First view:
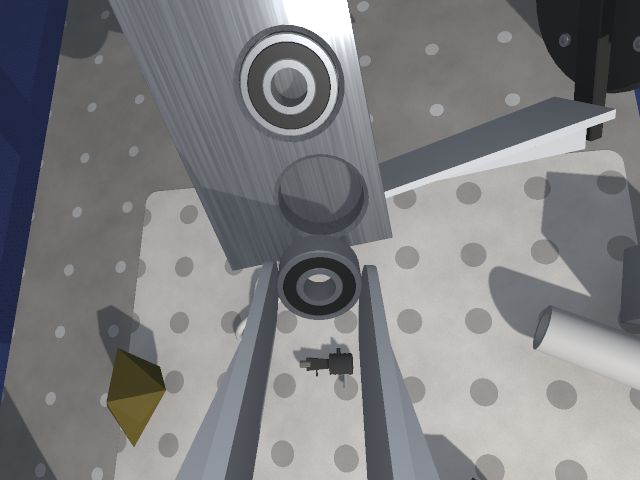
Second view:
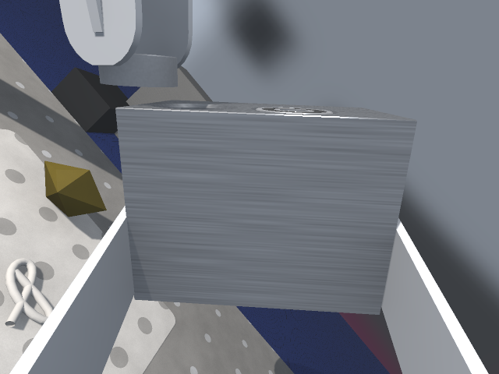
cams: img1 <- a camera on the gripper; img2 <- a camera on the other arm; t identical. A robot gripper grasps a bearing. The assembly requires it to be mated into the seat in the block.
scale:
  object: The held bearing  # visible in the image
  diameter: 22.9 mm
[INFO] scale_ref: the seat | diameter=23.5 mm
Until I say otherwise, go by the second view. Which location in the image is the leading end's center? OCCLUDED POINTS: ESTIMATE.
(140, 84)

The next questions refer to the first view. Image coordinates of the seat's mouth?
(320, 200)

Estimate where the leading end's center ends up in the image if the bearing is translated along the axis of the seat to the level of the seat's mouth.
(319, 258)

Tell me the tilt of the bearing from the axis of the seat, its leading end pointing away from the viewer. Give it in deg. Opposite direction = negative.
1.8

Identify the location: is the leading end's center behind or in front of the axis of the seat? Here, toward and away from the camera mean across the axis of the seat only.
behind

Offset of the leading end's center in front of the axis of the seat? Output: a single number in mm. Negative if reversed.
-19.2

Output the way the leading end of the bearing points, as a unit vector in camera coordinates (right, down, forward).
[-0.03, -0.51, 0.86]

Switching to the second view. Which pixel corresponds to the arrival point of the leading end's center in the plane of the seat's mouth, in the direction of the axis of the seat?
(141, 102)

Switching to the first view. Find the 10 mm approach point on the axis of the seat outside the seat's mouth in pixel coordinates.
(320, 217)

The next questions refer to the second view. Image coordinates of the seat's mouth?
(195, 106)

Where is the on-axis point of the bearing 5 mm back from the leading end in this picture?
(139, 67)

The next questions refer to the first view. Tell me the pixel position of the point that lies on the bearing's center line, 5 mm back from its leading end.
(319, 279)

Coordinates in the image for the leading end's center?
(319, 269)
